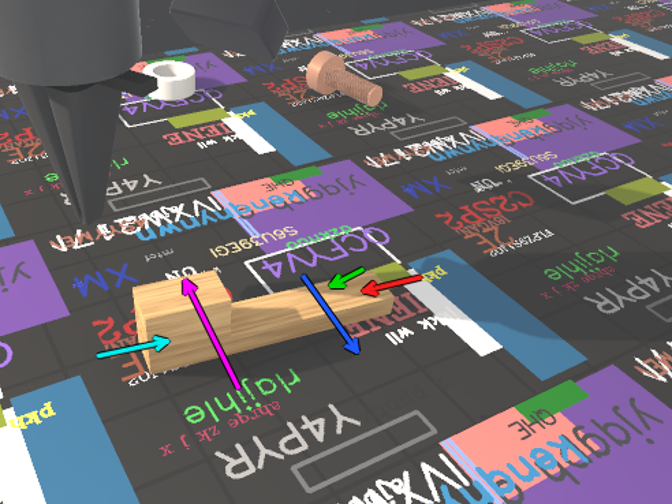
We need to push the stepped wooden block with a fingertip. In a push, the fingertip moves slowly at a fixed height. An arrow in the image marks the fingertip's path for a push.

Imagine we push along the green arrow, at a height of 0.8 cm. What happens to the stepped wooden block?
It slides along with almost no turn.
